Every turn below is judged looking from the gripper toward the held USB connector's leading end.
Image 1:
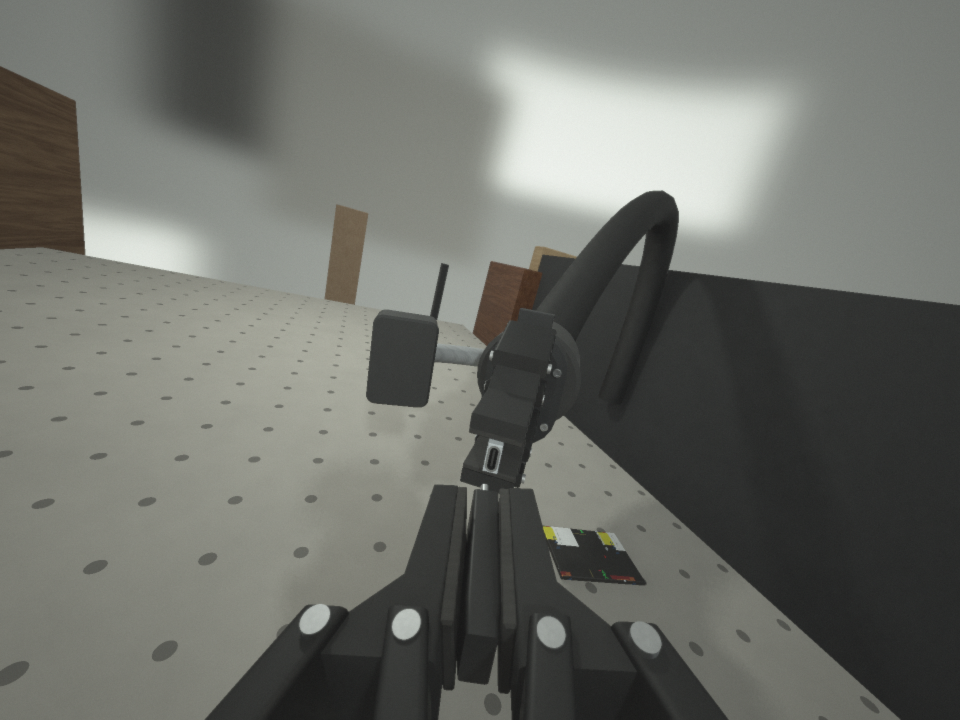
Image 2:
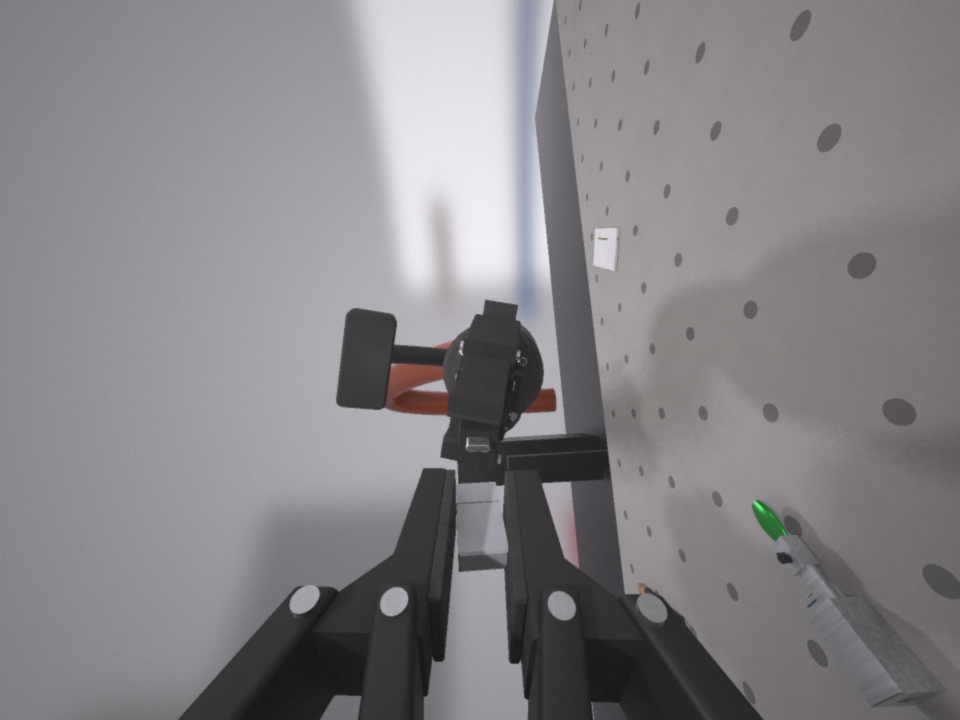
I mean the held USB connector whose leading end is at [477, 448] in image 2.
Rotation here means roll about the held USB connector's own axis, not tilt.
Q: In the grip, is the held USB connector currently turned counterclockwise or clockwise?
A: Clockwise
